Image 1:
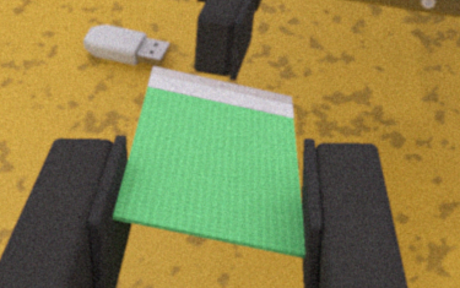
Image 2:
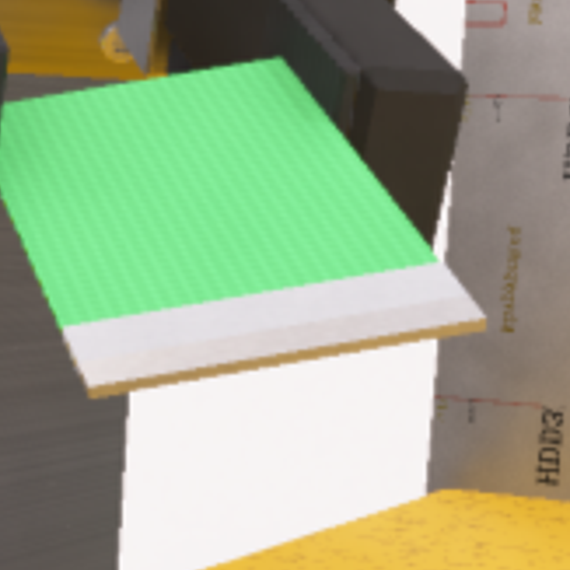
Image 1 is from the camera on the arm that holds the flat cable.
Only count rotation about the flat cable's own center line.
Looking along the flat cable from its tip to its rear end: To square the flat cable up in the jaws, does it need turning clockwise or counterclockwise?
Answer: clockwise

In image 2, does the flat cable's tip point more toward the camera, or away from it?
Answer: toward

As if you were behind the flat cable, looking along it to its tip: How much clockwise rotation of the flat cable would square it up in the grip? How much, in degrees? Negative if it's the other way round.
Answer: -13

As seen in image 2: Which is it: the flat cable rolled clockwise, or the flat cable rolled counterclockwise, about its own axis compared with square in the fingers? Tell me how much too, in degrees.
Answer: counterclockwise, 13°

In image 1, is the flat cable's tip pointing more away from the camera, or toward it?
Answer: away
